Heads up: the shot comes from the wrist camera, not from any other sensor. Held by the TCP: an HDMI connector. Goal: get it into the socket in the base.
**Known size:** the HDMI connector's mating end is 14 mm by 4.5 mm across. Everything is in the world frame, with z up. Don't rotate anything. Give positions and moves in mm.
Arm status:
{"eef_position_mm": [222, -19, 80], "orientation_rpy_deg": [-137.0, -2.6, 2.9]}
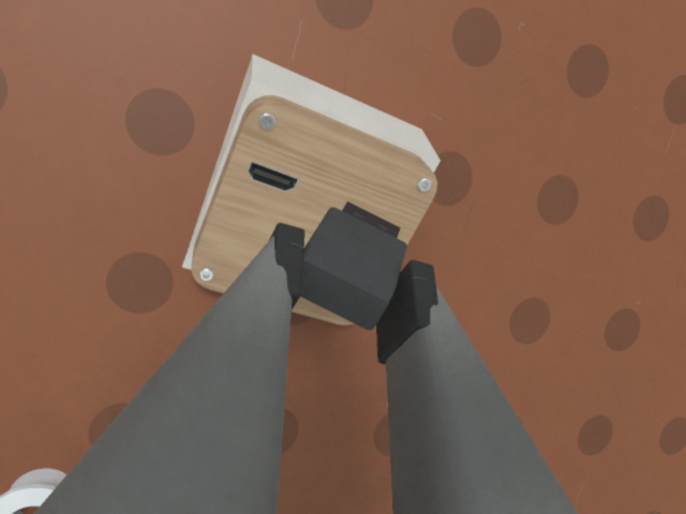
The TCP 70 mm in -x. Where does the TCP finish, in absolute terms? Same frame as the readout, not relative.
[152, -19, 80]
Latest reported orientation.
[-137.0, -2.6, 2.9]
